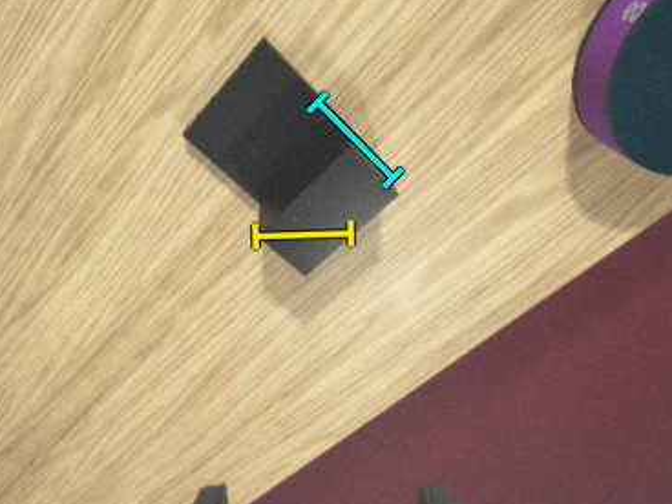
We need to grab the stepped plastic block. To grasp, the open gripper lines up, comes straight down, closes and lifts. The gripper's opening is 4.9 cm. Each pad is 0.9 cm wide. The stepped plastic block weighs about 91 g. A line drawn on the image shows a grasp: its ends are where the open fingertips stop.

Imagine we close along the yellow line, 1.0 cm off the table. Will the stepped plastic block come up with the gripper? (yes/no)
no
